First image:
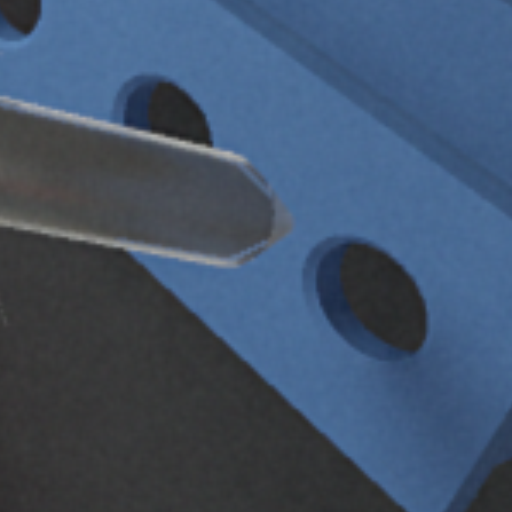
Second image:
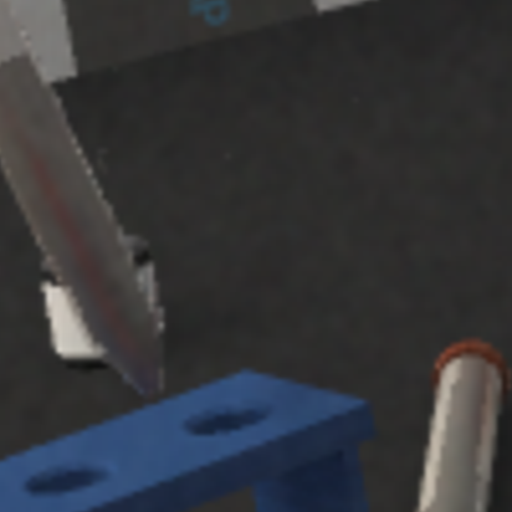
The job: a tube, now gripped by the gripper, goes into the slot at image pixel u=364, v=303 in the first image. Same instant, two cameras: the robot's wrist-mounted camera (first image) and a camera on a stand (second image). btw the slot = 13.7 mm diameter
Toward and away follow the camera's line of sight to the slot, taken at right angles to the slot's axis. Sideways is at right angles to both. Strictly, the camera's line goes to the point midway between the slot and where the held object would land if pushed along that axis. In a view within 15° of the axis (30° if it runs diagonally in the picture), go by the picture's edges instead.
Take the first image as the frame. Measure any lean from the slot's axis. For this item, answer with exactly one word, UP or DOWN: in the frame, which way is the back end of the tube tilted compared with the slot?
UP

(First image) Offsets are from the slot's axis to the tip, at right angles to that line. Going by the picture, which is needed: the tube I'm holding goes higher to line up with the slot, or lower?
lower

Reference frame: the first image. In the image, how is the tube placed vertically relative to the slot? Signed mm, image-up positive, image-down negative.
+11.2 mm
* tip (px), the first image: (281, 221)
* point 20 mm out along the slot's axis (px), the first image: (260, 341)
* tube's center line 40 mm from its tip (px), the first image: (64, 174)
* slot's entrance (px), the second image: (227, 418)
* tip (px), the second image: (154, 392)
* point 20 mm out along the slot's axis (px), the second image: (206, 306)
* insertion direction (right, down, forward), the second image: [0.15, 0.98, 0.15]
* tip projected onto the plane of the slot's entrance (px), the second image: (161, 431)
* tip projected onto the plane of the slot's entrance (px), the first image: (315, 210)
